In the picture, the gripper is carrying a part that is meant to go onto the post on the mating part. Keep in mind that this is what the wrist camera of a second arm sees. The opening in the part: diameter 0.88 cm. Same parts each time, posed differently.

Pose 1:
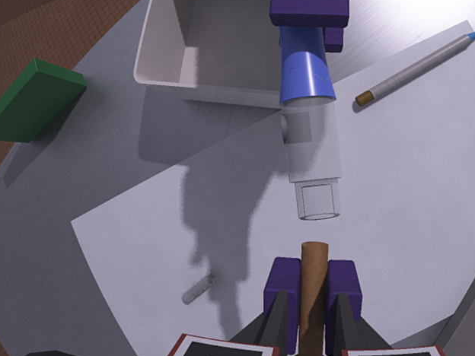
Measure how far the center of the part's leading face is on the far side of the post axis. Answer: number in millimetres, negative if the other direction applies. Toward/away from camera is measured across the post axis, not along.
-2.4

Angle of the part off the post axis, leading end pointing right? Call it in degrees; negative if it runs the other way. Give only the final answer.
9

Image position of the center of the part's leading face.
x=319, y=216

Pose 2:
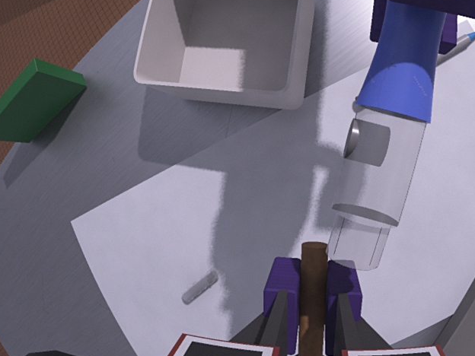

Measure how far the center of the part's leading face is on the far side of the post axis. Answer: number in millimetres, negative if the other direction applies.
-24.9

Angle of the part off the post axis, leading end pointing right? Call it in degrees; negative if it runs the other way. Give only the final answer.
-12

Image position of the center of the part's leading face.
x=352, y=258

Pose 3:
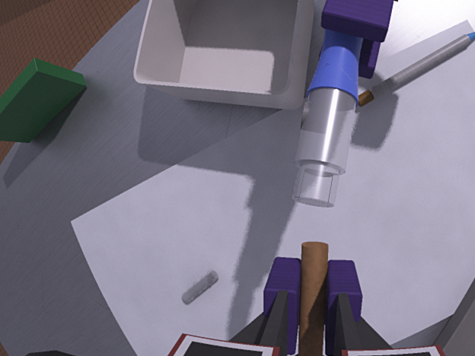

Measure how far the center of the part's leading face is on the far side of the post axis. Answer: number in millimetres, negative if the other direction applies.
-2.0

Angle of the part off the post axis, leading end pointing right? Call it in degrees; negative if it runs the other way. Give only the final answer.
-8

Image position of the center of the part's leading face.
x=313, y=202

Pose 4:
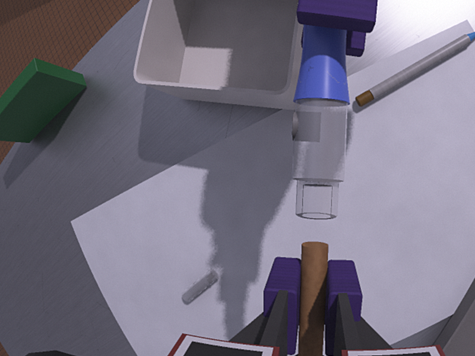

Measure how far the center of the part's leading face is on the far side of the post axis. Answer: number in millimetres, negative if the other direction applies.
0.0

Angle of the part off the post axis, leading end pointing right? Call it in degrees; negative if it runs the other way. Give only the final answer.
0

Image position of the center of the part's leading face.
x=316, y=215
